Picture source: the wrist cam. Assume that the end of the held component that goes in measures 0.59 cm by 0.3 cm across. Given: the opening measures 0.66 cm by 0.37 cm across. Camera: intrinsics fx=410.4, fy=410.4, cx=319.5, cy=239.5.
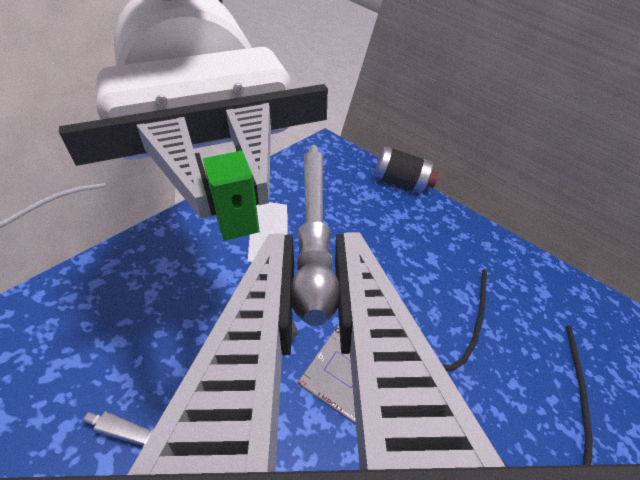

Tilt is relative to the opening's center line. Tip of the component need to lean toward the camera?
Yes
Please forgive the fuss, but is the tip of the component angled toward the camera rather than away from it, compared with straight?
No
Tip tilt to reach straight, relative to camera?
7° toward the camera.
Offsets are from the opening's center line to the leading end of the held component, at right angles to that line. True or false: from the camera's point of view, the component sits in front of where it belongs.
True
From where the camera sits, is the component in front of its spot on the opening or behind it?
in front
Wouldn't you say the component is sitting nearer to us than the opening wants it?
Yes
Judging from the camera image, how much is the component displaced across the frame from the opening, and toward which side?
30.5 mm toward the right
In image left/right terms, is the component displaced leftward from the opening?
No
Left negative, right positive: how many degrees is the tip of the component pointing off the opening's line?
18°
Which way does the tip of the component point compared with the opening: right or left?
Right
